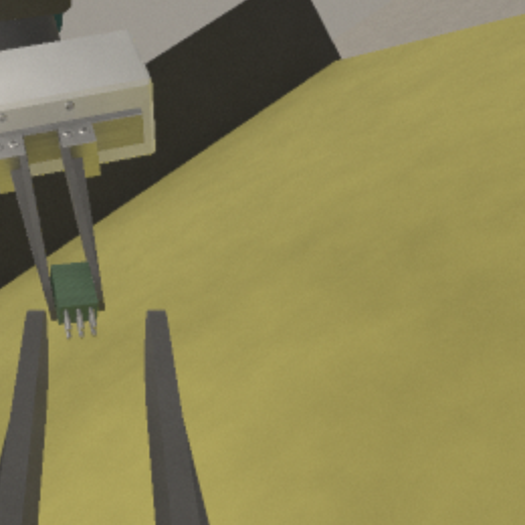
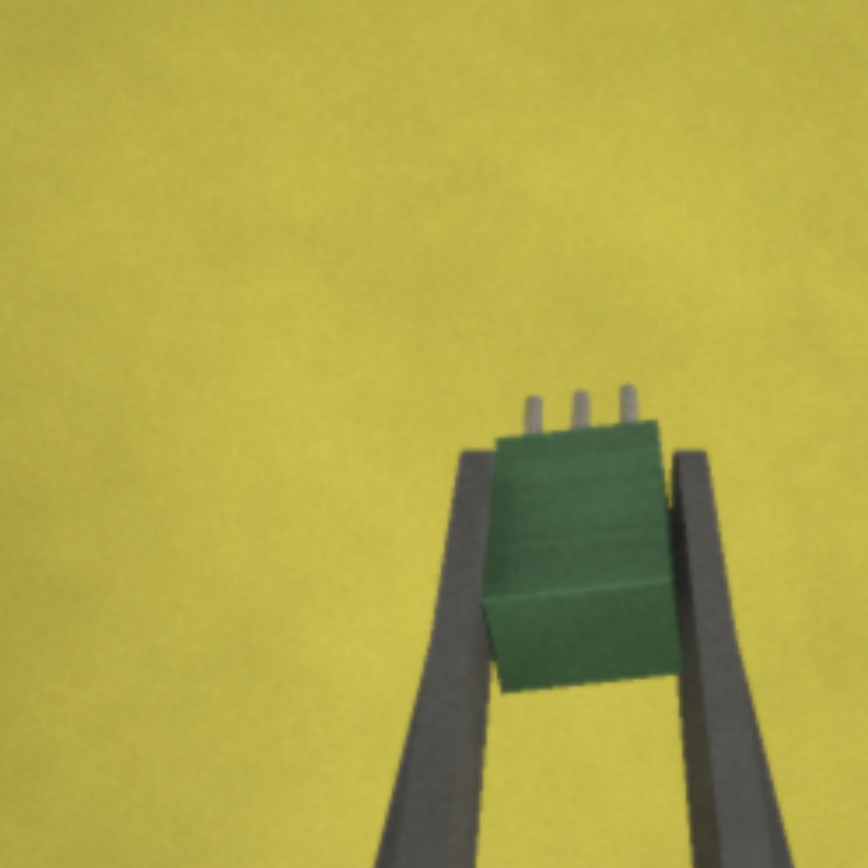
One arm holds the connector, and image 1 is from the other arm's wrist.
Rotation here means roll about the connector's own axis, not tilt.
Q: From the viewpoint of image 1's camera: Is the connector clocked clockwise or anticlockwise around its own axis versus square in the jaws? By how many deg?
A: 8° clockwise
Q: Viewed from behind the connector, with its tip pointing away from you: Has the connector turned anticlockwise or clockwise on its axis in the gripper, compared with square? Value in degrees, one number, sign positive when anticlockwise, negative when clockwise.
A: 8
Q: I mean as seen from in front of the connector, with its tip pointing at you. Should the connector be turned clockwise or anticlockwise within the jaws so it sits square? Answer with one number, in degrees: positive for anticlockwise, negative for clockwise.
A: 8
